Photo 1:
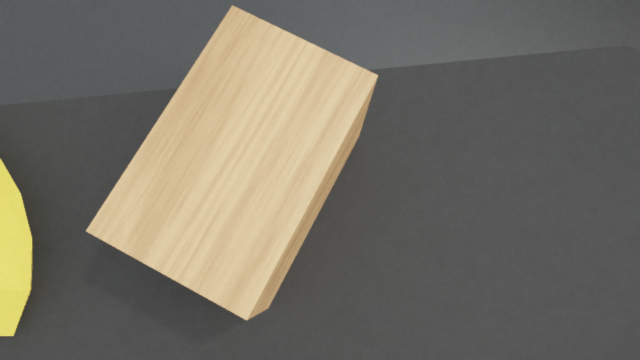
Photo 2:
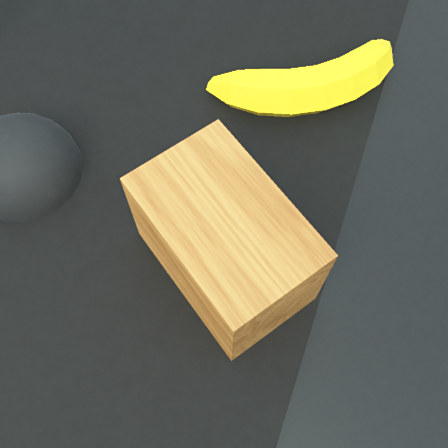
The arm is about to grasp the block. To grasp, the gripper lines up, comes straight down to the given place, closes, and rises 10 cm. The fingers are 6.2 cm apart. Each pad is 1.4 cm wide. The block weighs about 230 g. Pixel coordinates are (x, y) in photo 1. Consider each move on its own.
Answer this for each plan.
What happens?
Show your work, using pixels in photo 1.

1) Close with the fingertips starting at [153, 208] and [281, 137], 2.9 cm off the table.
Way in: a finger hits the block at [119, 206].
Answer: A finger hits the block on the way in.

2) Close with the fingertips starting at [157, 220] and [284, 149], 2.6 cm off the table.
Way in: a finger hits the block at [288, 129].
Answer: A finger hits the block on the way in.
